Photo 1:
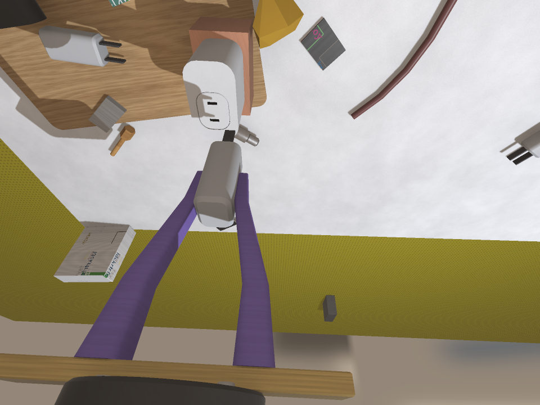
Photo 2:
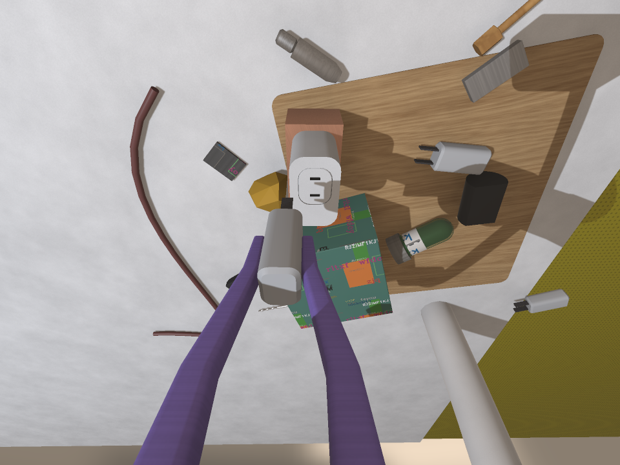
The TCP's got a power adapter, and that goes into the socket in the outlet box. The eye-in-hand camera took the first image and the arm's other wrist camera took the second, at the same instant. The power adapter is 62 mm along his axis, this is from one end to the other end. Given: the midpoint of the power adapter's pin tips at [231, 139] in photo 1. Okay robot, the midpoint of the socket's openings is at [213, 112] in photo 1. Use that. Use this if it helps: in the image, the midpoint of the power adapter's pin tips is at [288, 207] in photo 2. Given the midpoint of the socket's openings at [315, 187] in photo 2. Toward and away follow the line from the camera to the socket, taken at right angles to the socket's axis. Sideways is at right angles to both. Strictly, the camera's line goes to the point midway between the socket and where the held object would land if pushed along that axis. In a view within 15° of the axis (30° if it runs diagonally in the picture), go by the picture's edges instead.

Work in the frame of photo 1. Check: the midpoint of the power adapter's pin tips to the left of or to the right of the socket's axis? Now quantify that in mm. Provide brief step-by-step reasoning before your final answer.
Tip at [231, 139], socket at [213, 112]
Gap along the axis ≈ 28.2 mm
Pushed straight in, it lands at [236, 116]
Its miss has a component of 23.7 px to the right
Scale that way ≈ 1.45 px/mm
Offset = 23.7 / 1.45 = 16.3 mm
=> 16.3 mm right

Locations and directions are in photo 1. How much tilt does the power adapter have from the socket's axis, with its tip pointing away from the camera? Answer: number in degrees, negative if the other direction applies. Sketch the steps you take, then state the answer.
If it were straight, the power adapter would be seen about 35° from end-on
It's seen about 36° from end-on
Its tail end leans 36 - 35 = 1° further from the camera, so its tip points nearer to the camera
=> -1

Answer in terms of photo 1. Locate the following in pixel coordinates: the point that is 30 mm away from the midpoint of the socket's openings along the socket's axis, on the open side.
[204, 135]

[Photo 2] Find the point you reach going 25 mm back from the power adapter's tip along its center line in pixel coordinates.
[285, 234]

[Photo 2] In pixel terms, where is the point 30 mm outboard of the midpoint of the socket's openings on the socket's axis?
[316, 213]

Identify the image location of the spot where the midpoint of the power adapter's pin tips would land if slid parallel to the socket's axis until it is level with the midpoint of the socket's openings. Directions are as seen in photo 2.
[290, 183]

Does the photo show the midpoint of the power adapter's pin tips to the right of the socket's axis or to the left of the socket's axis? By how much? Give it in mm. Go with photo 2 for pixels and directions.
16.5 mm left
